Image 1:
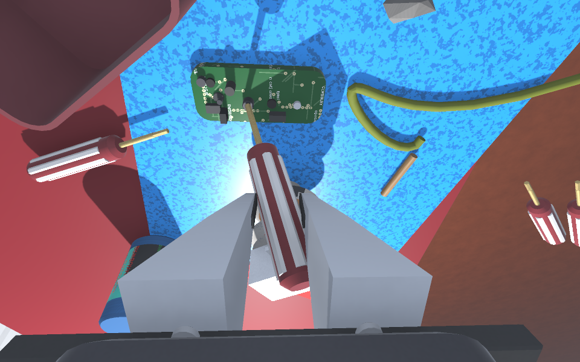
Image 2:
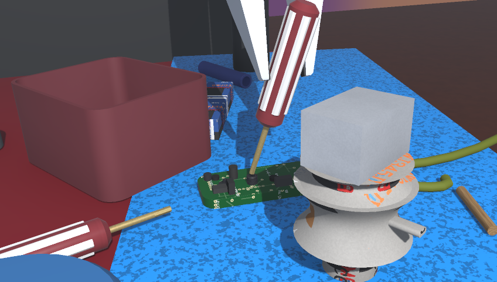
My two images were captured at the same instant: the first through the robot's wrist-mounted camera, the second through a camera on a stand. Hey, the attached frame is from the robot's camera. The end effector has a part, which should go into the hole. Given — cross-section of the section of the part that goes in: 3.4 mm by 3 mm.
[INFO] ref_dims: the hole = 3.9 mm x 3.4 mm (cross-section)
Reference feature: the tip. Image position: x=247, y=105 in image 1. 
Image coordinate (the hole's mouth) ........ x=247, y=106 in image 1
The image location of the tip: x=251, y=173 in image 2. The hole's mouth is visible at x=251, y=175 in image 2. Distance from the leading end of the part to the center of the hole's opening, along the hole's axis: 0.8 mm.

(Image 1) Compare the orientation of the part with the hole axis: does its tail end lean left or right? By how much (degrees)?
Right, 16°
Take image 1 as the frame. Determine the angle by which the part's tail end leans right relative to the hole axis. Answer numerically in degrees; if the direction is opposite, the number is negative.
16
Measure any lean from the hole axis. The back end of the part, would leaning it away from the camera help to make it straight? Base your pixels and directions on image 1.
No
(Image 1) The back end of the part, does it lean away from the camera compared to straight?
Yes
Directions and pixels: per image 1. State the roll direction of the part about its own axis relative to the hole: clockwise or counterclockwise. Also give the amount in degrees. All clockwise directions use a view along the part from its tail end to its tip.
Unclear from this view: probably between 28° clockwise and 17° counterclockwise. A closer look or another angle would help.
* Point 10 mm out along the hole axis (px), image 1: x=246, y=115
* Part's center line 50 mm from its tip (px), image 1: x=267, y=171
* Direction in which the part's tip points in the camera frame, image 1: [-0.27, -0.79, 0.55]
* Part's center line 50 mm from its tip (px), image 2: x=274, y=100
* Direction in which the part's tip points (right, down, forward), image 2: [-0.26, 0.85, 0.46]
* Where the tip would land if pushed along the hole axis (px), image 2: x=251, y=174
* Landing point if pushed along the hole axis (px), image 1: x=247, y=104
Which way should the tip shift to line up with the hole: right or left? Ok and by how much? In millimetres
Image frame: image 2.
Right, 0.2 mm
